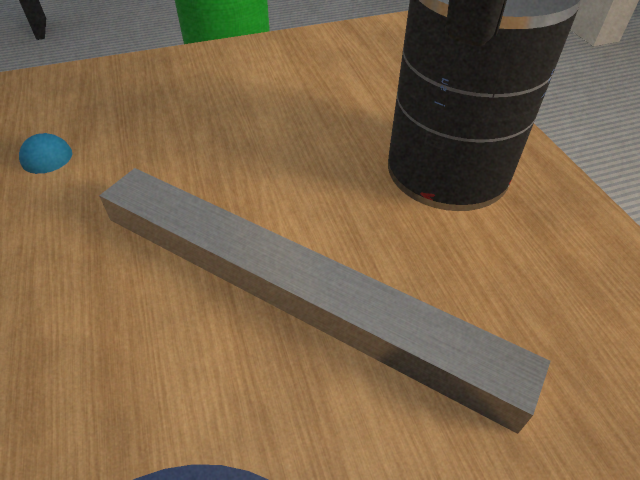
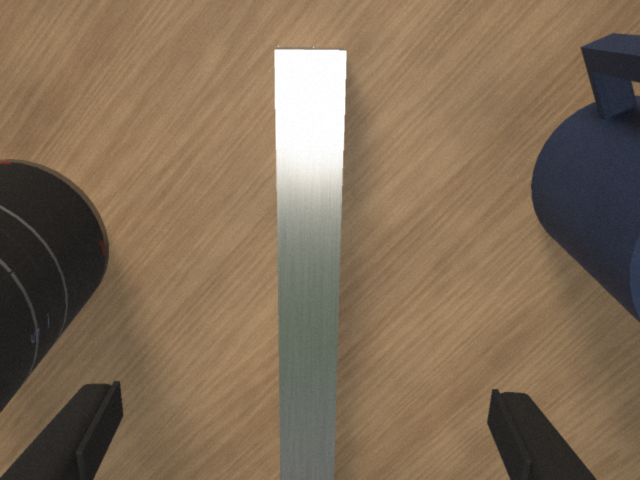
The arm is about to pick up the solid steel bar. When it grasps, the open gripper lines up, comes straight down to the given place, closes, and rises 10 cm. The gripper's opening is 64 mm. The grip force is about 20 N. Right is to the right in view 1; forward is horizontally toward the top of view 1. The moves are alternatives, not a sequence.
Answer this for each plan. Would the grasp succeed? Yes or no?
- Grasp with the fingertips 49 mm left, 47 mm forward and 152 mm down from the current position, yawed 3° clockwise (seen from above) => Yes
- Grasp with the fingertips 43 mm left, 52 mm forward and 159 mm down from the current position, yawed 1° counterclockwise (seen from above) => No
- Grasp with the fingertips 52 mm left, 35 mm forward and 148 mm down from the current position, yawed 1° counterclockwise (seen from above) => Yes
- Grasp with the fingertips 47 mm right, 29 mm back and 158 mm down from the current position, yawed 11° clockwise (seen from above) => No
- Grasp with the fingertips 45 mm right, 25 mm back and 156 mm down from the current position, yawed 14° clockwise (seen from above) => No
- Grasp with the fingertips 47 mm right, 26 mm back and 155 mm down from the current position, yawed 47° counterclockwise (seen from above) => No
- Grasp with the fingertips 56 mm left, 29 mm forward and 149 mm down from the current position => Yes
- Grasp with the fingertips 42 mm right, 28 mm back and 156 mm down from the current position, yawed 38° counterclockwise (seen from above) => No
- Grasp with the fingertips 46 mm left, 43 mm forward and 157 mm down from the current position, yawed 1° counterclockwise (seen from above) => Yes
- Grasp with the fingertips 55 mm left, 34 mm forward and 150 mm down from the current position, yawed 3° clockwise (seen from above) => Yes
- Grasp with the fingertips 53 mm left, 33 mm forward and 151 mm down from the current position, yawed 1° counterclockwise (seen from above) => Yes
